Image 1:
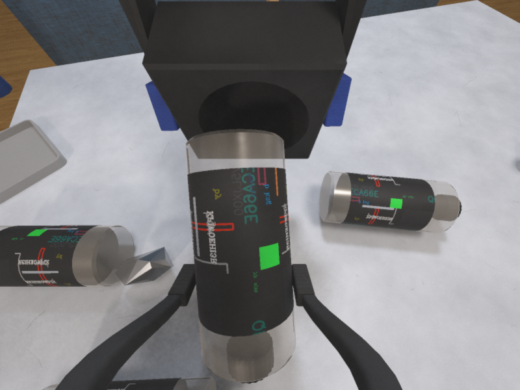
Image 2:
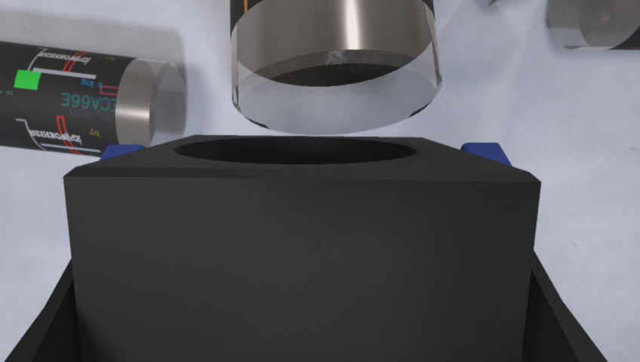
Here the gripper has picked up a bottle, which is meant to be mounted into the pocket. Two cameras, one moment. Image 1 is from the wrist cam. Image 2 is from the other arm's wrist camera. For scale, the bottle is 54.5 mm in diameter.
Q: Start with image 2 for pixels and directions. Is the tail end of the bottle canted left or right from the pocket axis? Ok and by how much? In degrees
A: left, 3.9°
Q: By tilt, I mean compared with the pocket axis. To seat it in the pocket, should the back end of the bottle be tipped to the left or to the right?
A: right
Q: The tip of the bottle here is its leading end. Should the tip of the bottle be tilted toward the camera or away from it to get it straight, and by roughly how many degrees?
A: Away from the camera, 21.2°
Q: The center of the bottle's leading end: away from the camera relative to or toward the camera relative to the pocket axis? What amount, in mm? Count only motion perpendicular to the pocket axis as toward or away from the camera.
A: toward, 0.6 mm
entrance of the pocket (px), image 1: (254, 127)
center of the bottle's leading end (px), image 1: (235, 142)
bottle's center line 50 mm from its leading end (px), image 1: (241, 229)
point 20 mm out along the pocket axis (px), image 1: (253, 157)
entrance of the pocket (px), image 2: (296, 146)
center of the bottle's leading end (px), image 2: (336, 107)
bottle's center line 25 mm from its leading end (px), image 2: (330, 21)
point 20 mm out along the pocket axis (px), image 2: (296, 71)
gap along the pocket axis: 10.7 mm
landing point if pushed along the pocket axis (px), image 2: (335, 147)
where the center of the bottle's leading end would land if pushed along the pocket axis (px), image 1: (236, 126)
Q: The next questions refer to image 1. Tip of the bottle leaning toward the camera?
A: Yes
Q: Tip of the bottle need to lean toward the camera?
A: No
